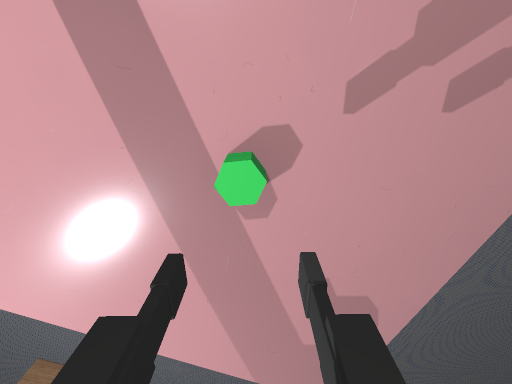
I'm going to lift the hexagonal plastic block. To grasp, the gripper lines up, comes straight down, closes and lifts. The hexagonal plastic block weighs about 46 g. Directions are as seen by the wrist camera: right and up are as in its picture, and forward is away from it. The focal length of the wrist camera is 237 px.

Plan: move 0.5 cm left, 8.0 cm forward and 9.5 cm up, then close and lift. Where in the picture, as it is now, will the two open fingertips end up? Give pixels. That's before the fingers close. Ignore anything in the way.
(206, 137) and (278, 136)

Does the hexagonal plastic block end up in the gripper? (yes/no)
no
